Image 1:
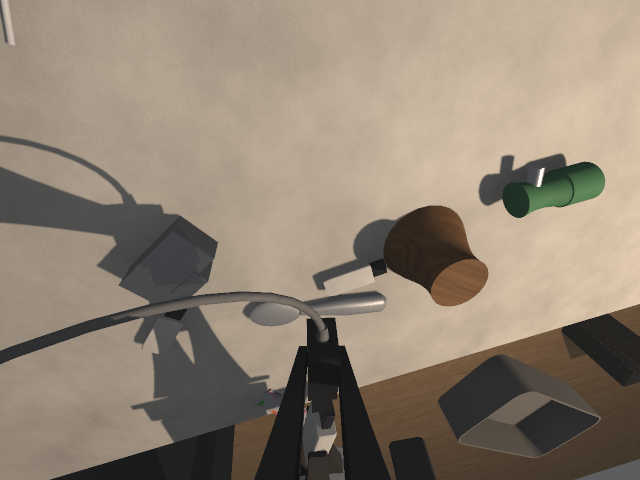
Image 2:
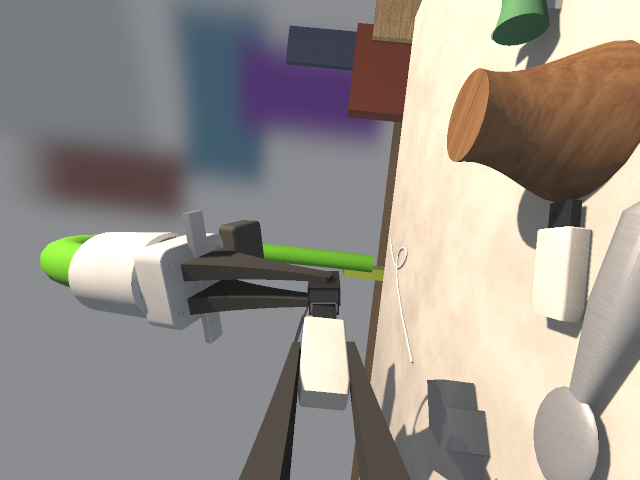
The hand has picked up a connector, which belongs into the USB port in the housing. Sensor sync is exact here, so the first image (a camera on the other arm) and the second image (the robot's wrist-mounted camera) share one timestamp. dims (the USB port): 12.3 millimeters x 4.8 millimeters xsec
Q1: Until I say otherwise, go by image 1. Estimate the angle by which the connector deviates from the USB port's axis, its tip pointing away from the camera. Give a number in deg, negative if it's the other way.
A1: +1
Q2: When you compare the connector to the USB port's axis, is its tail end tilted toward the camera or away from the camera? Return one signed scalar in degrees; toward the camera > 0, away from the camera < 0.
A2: +1
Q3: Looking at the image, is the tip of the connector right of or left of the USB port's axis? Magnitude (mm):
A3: Right, 4 mm
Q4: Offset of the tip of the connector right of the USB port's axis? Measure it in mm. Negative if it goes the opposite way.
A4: +4
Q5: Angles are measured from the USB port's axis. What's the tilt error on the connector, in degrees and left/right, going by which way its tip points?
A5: 9° right
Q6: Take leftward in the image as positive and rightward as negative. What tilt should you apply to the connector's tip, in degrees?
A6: 9°
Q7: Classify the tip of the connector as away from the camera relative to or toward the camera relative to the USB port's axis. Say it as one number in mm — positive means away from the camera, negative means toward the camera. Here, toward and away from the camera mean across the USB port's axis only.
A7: +1
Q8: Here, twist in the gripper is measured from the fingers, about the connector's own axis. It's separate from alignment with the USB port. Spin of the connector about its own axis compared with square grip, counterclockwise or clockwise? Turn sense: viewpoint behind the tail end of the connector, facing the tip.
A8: Clockwise
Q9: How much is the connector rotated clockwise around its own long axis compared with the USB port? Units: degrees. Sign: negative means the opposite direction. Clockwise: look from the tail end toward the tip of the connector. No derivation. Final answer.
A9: +8
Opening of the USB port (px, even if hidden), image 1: [320, 394]
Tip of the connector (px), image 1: [328, 403]
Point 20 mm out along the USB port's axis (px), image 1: [320, 416]
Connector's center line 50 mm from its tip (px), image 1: [311, 449]
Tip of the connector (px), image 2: [323, 309]
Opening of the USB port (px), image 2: [323, 308]
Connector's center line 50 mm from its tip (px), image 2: [323, 399]
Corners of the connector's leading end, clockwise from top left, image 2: [312, 304], [336, 307], [334, 314], [311, 311]
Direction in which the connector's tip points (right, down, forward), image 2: [0.01, -0.41, 0.91]
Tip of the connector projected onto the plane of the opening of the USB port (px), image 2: [323, 301]
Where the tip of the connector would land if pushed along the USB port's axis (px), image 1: [328, 393]
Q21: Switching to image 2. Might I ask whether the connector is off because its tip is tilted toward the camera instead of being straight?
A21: Yes
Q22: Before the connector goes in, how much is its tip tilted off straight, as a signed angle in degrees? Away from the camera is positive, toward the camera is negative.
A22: -9°
